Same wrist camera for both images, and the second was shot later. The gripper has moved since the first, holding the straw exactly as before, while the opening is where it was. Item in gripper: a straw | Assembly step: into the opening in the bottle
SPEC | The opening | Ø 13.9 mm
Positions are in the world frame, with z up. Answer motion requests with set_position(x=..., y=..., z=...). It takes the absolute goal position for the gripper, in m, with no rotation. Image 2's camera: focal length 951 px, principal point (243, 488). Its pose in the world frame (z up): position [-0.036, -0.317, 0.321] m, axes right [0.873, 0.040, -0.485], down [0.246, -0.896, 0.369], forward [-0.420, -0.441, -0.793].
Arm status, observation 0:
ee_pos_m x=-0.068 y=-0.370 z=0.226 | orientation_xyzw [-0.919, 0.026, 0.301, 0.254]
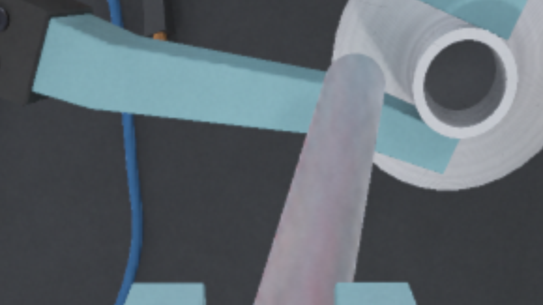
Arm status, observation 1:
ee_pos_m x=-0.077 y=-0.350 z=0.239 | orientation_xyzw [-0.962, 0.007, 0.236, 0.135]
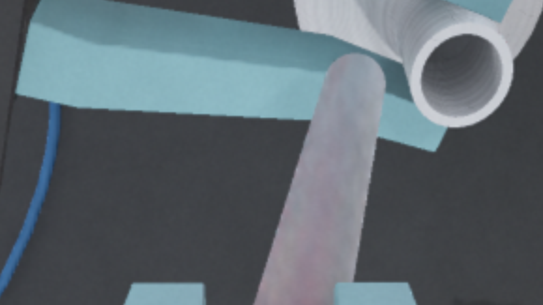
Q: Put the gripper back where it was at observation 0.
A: set_position(x=-0.068, y=-0.370, z=0.226)
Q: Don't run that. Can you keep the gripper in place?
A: set_position(x=-0.077, y=-0.350, z=0.239)
